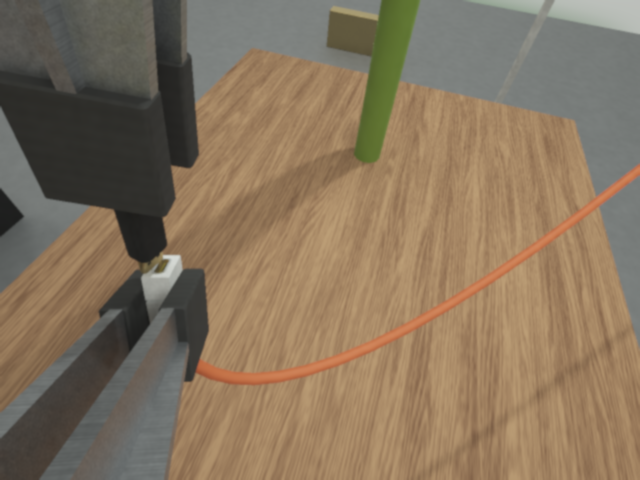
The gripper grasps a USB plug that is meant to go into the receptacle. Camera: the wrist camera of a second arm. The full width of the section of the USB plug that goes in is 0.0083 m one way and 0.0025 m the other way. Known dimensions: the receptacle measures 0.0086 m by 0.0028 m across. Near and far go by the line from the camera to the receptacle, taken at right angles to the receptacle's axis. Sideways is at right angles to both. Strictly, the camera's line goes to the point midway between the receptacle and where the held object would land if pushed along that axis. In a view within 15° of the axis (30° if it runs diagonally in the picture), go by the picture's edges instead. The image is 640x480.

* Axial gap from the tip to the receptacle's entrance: 1.3 mm
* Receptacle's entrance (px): x=161, y=265
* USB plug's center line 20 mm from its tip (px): x=140, y=217

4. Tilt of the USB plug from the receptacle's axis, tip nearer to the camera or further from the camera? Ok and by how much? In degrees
Further, 22°
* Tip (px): x=152, y=264

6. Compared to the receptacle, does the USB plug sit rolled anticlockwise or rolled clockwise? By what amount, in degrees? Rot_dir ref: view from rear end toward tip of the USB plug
Clockwise, 28°

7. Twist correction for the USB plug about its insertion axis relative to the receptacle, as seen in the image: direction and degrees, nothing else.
counterclockwise 28°
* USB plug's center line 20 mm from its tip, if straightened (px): x=141, y=202

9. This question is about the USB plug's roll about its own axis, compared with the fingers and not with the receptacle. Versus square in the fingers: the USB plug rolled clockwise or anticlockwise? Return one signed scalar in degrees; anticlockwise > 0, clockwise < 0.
-21
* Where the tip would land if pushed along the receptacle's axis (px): x=152, y=268
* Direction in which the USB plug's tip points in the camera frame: [-0.17, 0.68, 0.71]

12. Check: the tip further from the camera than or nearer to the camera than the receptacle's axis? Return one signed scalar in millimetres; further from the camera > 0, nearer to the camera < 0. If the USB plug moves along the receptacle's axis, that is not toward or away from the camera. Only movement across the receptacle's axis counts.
-0.6

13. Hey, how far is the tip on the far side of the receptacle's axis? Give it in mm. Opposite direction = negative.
-0.6
